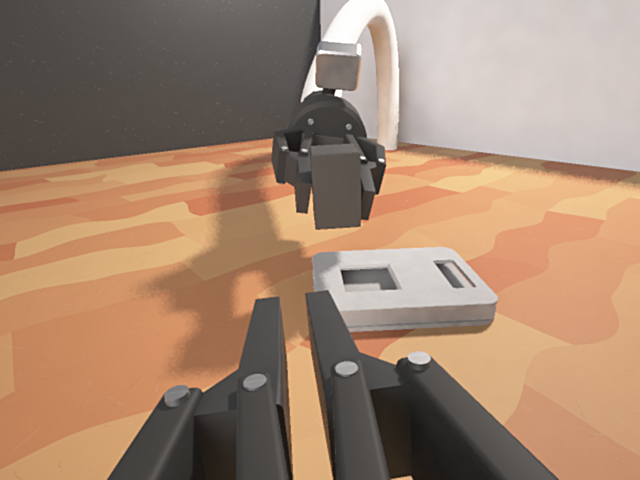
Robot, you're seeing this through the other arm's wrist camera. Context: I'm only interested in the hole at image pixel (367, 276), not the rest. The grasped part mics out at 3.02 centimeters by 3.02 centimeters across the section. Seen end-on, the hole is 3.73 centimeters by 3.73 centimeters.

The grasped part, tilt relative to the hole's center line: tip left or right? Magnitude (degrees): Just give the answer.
Right, 1°
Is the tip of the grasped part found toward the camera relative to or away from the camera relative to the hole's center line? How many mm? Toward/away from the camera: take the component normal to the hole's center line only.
0.0 mm
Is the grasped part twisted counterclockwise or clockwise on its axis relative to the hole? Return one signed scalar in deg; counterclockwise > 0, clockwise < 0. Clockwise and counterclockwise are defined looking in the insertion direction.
0
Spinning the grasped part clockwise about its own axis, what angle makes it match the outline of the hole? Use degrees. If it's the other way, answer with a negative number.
0
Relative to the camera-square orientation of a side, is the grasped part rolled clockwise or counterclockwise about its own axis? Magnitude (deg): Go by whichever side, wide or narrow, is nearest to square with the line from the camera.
Counterclockwise, 5°
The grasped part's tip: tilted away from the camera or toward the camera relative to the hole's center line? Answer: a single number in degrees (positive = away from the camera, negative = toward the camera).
2
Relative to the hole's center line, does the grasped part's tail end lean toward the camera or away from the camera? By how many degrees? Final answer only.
Toward, 2°
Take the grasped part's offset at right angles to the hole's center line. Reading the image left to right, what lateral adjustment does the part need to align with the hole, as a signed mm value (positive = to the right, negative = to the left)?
+22.9 mm
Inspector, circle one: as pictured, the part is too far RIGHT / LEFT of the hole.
Left
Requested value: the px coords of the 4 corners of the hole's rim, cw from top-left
[339, 266], [387, 264], [399, 288], [345, 290]
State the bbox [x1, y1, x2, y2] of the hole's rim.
[339, 264, 399, 290]
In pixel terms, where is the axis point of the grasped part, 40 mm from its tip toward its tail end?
[334, 163]
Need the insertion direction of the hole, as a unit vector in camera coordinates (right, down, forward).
[0.02, 0.92, 0.38]
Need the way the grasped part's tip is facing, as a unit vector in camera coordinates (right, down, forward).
[0.05, 0.91, 0.41]
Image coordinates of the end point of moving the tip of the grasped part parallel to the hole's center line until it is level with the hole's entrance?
[336, 276]
